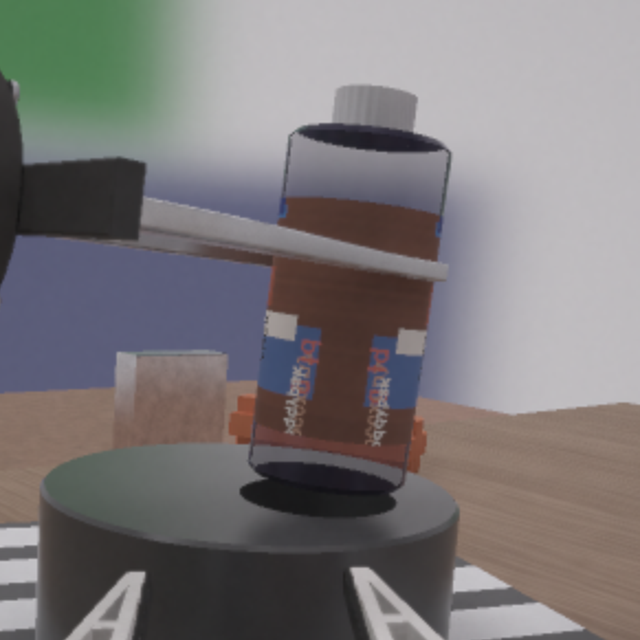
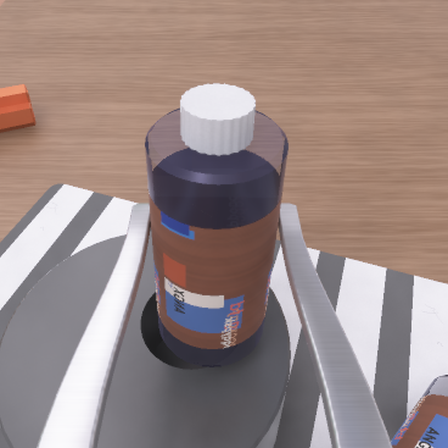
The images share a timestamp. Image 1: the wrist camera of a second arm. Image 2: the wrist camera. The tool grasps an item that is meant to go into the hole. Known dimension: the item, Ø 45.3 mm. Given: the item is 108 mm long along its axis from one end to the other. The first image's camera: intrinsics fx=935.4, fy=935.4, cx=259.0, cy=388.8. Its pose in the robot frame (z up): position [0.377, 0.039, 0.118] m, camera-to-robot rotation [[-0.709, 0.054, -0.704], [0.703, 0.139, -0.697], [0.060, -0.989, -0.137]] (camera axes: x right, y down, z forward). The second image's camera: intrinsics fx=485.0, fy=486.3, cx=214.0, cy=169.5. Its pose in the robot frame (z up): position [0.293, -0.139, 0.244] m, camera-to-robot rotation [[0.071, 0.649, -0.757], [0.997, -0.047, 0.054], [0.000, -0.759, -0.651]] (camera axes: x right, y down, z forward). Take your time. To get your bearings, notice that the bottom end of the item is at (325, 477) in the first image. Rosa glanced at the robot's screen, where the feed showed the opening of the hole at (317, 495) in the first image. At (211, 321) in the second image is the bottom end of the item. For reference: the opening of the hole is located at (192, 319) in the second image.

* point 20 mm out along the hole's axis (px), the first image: (322, 430)
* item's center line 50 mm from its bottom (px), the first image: (348, 304)
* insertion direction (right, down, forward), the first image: [-0.06, 0.99, 0.14]
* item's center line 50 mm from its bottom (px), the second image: (213, 238)
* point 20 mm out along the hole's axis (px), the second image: (191, 293)
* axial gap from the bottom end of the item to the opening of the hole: 8 mm
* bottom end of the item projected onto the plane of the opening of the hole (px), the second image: (211, 331)
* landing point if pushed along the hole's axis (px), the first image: (323, 505)
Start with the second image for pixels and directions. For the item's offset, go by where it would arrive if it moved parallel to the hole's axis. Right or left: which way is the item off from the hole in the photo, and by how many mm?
Right, 8 mm
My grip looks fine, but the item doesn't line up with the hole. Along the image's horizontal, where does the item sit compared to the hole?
To the right of it.
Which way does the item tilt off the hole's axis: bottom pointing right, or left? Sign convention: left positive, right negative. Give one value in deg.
+1
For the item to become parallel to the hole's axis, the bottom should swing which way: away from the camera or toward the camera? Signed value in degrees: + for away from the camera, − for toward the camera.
+4
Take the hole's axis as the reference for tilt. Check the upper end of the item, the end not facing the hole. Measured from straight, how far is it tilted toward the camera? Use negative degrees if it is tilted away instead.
-4°
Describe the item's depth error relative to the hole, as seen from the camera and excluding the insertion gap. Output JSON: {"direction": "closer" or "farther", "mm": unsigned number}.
{"direction": "closer", "mm": 6}
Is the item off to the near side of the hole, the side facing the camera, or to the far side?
near
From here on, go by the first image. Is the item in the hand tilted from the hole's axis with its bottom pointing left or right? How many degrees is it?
left, 4°
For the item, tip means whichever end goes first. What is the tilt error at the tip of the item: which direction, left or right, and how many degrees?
Left, 4°
